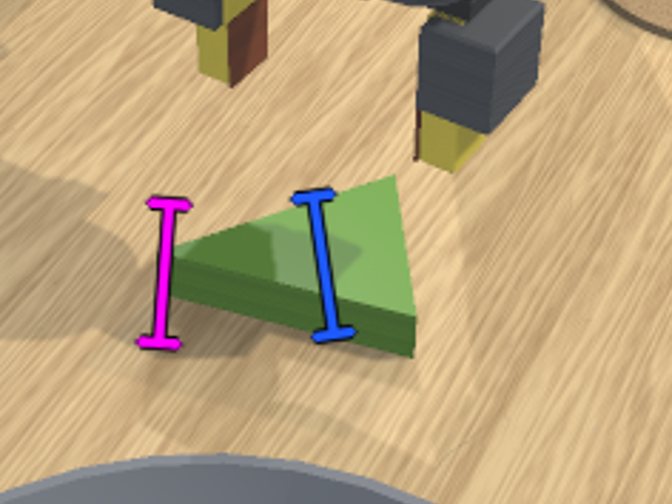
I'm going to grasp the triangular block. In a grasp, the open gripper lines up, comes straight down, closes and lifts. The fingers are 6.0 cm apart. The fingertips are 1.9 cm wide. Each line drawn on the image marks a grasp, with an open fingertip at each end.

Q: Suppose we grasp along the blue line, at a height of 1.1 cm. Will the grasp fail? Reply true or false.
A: false
